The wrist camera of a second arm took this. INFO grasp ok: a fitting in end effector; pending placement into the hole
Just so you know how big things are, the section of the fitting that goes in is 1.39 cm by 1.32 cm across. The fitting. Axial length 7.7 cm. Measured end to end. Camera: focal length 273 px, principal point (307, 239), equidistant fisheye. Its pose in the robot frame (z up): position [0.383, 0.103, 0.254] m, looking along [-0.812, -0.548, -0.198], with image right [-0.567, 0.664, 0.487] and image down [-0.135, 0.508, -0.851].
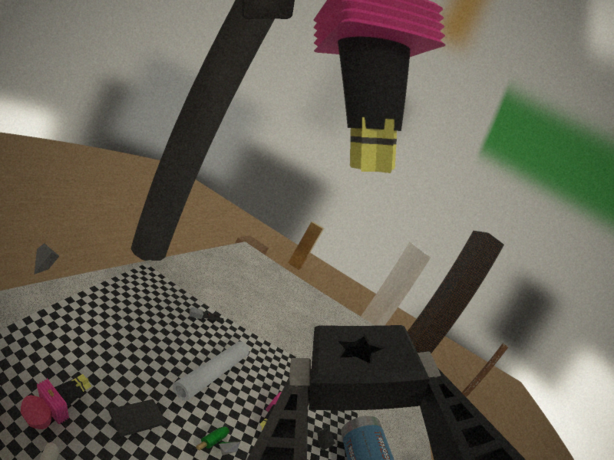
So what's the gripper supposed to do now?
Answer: Swing the fitting's back end 10° away from the camera, pivoting on its tip. Twist it 16° clockwise, as seen from its back end. Shift the fitting 2.3 mm away from the camera. Then push it straight in.

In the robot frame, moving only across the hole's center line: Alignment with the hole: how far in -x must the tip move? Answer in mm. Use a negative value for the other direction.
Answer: 1.8

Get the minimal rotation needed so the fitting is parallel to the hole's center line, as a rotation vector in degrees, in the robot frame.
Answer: [5, -7, -5]

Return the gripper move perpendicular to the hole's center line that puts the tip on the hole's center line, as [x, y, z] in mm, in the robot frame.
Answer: [-1.8, -1.6, 0.0]

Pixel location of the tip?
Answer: (373, 169)

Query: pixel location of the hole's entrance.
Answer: (359, 347)

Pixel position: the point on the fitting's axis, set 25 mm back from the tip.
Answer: (375, 85)

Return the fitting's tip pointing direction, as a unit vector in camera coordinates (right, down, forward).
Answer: [0.01, 0.92, 0.39]

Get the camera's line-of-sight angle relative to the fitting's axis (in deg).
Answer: 82°

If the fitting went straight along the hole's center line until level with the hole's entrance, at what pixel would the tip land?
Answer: (360, 351)
